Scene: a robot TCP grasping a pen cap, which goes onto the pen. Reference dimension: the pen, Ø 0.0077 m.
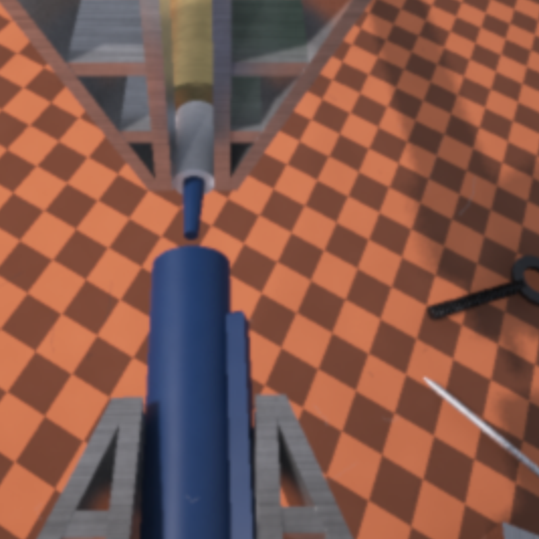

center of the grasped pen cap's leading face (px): [191, 263]
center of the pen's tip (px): [191, 235]
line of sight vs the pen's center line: 54.1°
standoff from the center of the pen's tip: 4.9 mm
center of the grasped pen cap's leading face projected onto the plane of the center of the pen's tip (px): [192, 235]
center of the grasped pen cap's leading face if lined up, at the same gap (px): [189, 263]

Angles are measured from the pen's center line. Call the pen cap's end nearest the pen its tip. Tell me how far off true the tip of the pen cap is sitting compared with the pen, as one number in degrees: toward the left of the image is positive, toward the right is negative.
2.2°

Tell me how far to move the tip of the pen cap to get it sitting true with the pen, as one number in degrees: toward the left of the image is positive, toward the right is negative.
-2.2°

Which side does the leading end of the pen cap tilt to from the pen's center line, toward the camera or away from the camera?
toward

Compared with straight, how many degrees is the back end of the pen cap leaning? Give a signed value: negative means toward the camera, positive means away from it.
+7.6°
